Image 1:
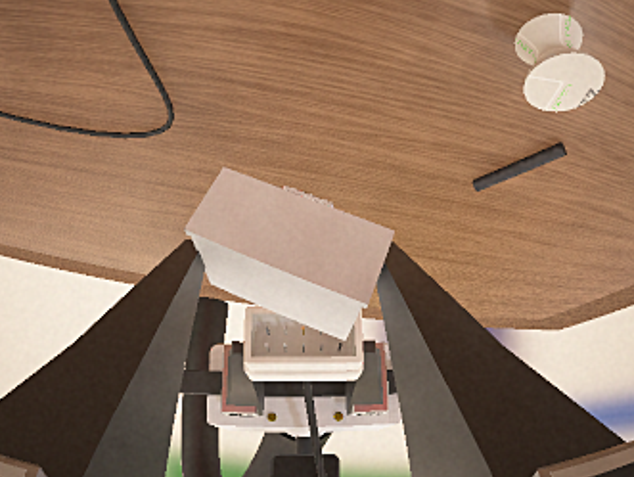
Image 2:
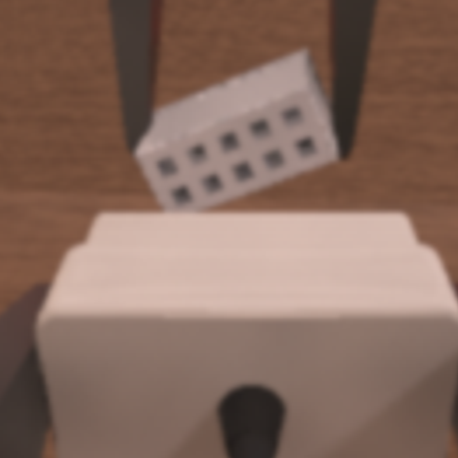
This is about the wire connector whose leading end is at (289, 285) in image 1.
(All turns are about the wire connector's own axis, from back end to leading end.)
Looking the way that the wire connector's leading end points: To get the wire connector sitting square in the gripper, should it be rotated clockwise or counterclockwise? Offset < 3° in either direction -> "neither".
counterclockwise
